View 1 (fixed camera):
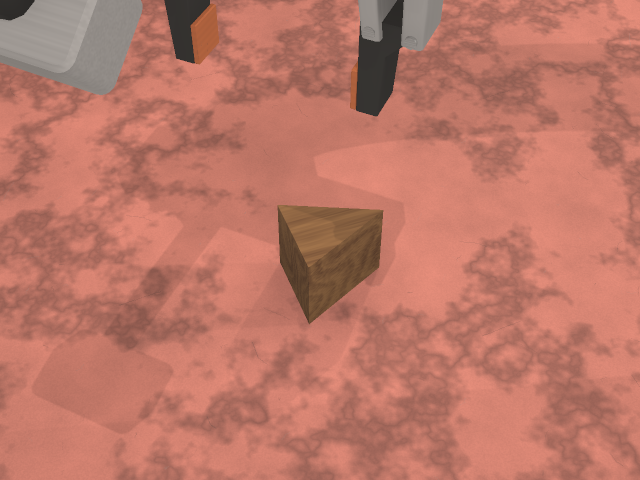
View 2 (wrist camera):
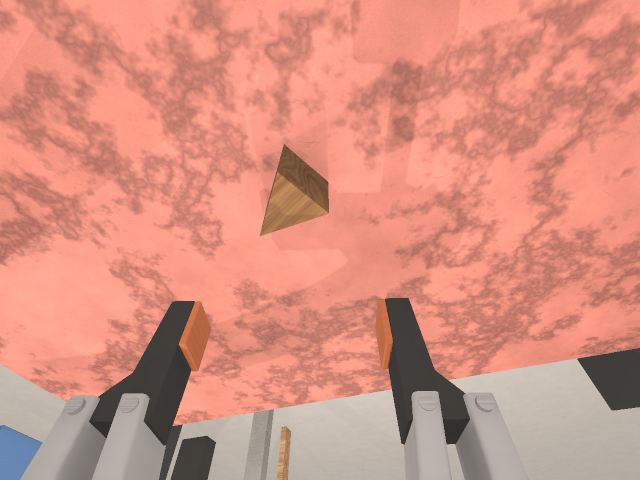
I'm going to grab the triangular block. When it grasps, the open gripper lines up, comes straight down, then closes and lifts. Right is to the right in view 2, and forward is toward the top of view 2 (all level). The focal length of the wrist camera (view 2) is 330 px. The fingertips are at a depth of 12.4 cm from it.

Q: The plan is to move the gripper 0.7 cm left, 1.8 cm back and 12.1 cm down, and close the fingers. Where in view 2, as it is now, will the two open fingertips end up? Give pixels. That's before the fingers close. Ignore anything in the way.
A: (249, 193) and (341, 191)

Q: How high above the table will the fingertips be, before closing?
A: 2.0 cm

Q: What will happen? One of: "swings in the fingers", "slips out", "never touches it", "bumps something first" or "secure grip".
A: secure grip

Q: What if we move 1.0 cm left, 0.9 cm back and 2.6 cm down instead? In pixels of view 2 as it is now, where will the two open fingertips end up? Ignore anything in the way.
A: (205, 282) and (345, 279)

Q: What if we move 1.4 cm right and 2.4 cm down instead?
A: (253, 271) and (401, 268)

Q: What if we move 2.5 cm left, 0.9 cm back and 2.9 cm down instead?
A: (174, 277) and (312, 275)

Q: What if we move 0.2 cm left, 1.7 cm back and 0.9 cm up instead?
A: (203, 361) and (369, 359)
